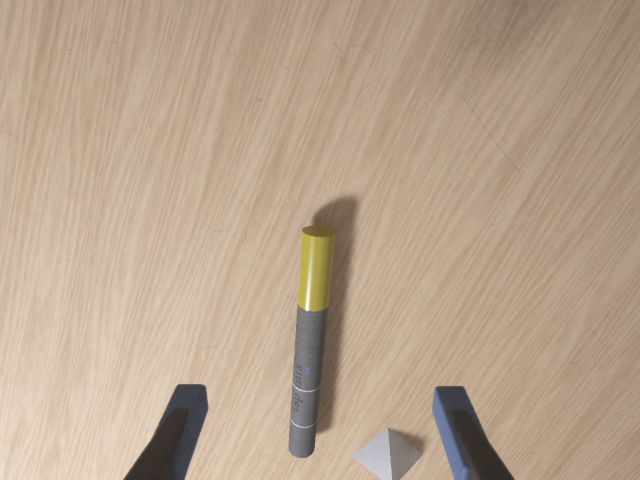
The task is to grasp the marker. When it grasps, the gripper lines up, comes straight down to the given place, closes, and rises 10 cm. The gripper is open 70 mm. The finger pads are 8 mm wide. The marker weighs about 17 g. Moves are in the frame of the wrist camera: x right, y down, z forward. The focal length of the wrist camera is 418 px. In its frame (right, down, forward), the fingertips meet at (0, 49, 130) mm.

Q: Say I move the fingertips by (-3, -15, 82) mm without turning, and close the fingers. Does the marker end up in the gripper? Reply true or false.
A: false

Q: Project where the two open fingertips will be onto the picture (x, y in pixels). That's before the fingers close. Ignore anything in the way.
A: (245, 306) and (383, 307)

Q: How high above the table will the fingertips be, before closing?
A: 14 mm
